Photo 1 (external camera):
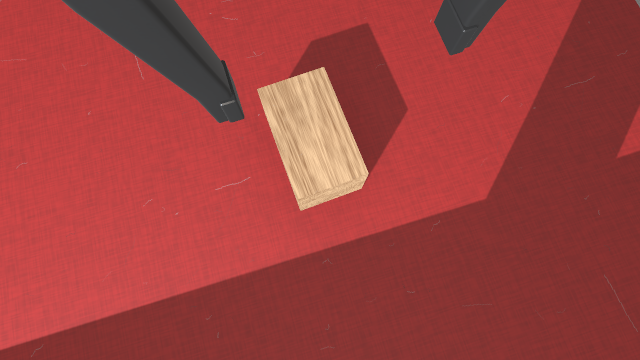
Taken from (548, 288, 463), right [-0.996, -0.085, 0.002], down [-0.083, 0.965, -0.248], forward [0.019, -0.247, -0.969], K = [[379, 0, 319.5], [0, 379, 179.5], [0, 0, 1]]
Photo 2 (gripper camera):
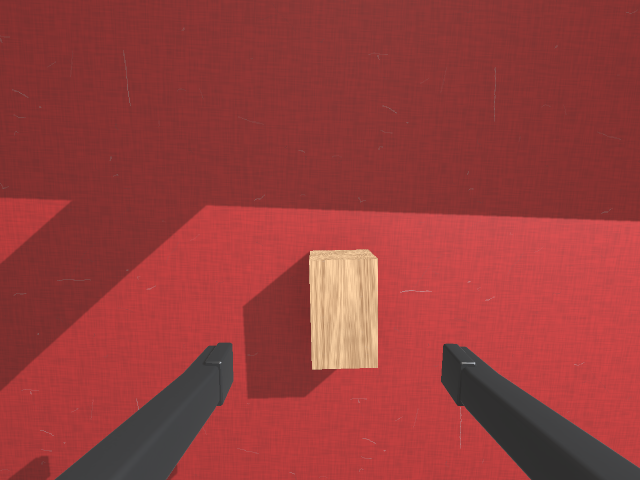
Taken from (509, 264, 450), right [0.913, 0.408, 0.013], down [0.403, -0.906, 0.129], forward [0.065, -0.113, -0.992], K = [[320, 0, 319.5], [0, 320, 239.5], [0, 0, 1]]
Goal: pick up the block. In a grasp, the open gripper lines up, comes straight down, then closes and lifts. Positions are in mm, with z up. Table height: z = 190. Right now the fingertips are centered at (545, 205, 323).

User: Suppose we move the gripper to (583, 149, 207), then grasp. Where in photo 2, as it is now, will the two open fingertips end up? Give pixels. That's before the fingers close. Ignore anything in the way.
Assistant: (287, 366) and (396, 366)

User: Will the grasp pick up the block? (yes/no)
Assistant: no
